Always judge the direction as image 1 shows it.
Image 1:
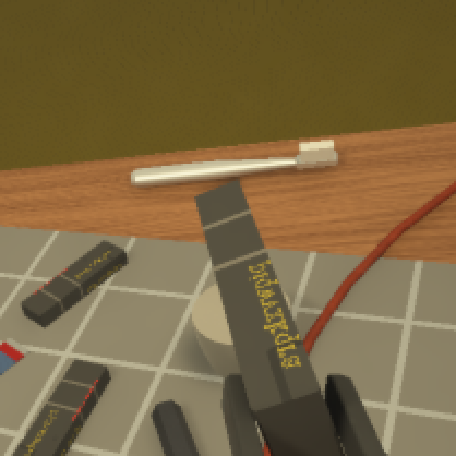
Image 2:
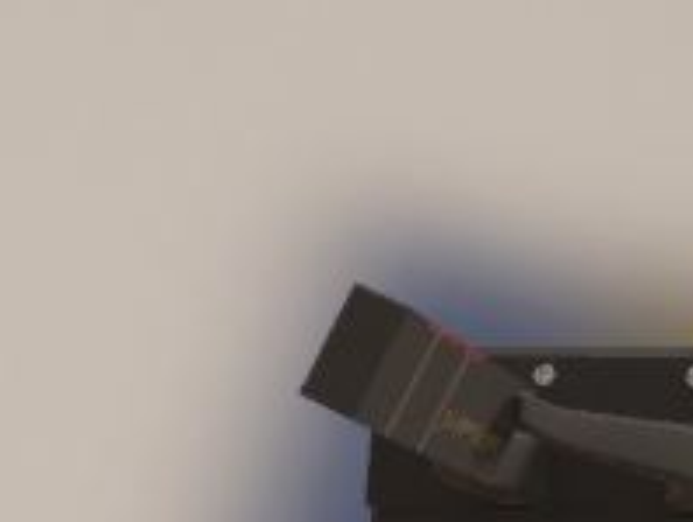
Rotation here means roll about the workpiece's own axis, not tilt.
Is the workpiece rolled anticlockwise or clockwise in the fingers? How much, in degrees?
anticlockwise, 24°
